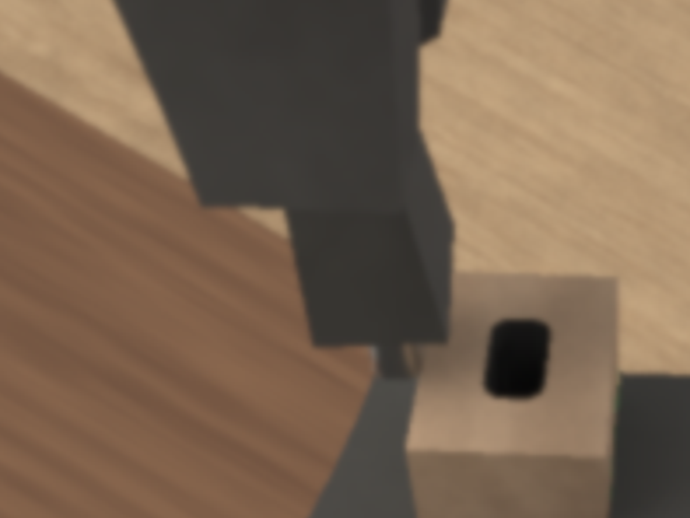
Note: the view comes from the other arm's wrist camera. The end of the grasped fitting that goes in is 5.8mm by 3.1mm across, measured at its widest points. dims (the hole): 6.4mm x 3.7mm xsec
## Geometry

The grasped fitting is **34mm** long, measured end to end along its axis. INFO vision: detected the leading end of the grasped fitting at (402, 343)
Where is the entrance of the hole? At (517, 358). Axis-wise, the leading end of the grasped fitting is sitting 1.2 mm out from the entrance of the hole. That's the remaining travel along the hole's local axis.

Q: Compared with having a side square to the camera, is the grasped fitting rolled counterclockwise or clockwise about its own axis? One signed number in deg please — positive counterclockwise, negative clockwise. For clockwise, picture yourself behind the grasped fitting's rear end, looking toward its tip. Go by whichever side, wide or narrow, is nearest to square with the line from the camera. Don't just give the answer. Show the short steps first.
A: Across its tip, its midline runs from (380, 343) to (424, 342)
Square to the camera, that would run from (381, 349) to (424, 336)
So it's rolled about 17° clockwise
Answer: -17
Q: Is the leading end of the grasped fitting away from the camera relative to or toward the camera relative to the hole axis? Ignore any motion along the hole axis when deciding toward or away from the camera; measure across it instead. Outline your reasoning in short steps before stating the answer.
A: Tip at (402, 343), hole at (517, 358)
Gap along the axis ≈ 1.2 mm
Pushed straight in, it lands at (404, 355)
Its miss has a component of 16.9 px away from the camera
Scale that way ≈ 12.23 px/mm
Offset = 16.9 / 12.23 = 1.4 mm
Answer: away
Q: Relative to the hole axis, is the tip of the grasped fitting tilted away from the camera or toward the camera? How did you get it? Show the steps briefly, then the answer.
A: If it were straight, the grasped fitting would be seen about 41° from end-on
It's seen about 31° from end-on
Its rear end leans 41 - 31 = 10° toward the camera, so its tip points away from the camera
Answer: away
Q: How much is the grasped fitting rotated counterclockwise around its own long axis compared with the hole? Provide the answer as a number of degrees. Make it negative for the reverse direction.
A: 4
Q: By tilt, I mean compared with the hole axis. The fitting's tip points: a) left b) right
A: b
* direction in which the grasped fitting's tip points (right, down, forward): [0.04, 0.61, 0.79]
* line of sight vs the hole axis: 40 degrees
